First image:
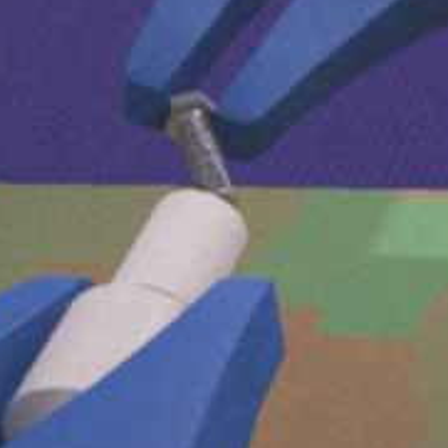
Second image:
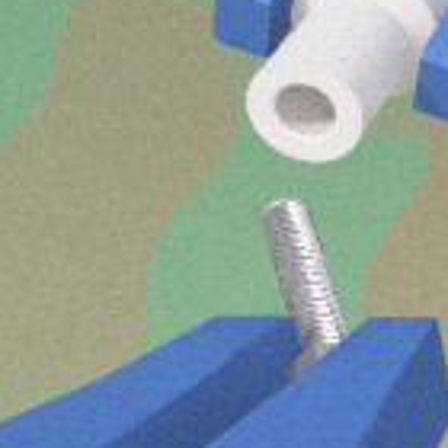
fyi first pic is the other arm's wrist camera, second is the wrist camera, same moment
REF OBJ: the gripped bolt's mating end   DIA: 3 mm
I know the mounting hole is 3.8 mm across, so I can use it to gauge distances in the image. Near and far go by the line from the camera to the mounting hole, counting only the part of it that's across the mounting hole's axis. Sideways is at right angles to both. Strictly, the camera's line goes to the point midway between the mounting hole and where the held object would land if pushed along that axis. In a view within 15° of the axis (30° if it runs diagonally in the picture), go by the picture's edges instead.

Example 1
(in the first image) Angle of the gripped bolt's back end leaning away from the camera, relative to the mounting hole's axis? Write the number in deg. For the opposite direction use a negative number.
+17
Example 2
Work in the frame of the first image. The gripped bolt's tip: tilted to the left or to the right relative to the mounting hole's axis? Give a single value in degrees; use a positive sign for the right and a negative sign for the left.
+20
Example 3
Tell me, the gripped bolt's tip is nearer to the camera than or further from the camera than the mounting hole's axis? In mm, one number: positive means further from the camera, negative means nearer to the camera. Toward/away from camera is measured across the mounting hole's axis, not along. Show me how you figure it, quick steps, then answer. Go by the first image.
The first image: tip at (220, 206), mounting hole at (201, 226)
The second image: tip at (286, 216), mounting hole at (304, 112)
Let g be the gap along the axis, d the offset away from the first image's camera, and s the offset to the right in the first image
s ≈ 0.6 mm
In the first image it looks 2.4 mm out along the axis: 0.66 g - 0.75 d = 2.4
In the second image it looks 6.2 mm out along the axis: 0.52 g + 0.47 d + 0.72 s = 6.2
Solving: g = 7.8 mm, d = 3.7 mm
Answer: +3.7
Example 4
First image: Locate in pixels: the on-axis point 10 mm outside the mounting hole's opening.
(237, 160)
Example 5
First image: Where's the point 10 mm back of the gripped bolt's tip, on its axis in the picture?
(203, 154)
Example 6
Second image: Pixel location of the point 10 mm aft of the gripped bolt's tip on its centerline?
(314, 311)
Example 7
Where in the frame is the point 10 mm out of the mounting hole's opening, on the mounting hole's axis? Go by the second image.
(253, 178)
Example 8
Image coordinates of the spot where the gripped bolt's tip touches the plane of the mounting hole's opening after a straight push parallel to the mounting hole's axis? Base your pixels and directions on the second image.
(324, 163)
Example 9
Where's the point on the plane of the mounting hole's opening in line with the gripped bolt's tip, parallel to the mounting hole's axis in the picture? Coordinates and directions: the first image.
(191, 259)
